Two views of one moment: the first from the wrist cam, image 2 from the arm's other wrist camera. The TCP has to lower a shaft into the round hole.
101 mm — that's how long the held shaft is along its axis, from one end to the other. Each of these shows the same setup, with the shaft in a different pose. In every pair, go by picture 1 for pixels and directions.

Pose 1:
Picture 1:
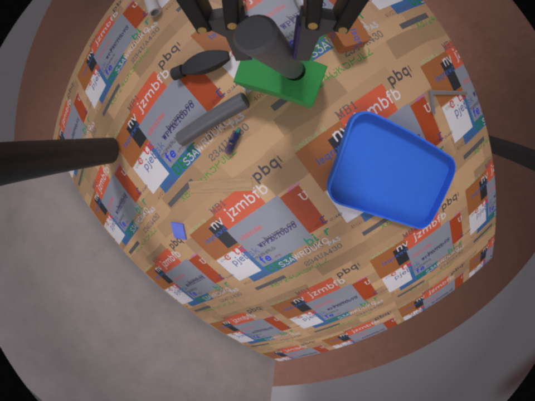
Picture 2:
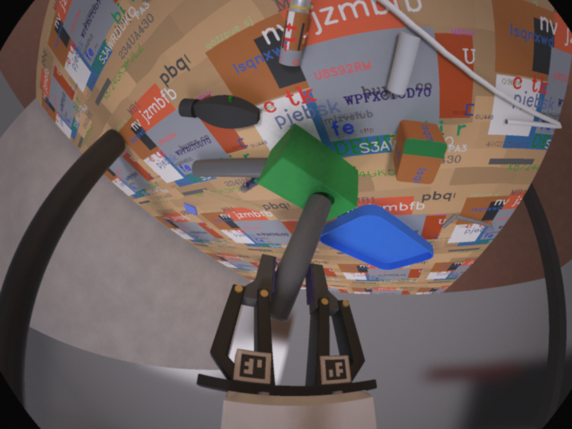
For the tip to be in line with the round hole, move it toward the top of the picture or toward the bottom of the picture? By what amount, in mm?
1.3 mm down
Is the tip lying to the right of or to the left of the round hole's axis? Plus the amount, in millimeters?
2.1 mm left
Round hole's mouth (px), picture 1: (294, 70)
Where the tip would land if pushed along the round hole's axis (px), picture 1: (291, 68)
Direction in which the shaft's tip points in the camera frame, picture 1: [0.26, -0.46, 0.85]

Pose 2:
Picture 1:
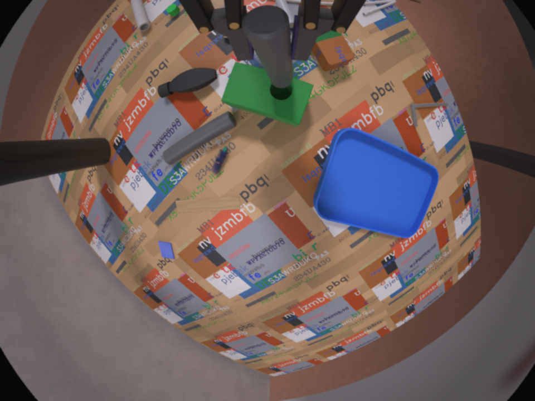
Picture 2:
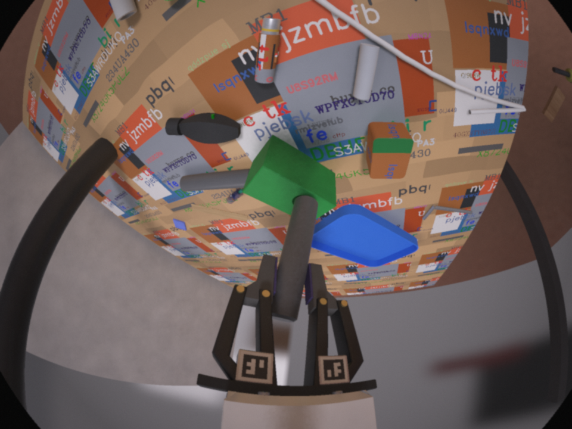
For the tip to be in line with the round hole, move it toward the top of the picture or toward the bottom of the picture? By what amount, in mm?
10.0 mm down
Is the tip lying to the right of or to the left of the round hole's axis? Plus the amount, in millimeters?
0.3 mm right
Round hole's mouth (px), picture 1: (281, 89)
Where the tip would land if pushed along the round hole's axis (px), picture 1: (281, 79)
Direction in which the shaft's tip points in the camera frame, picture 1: [0.12, -0.32, 0.94]
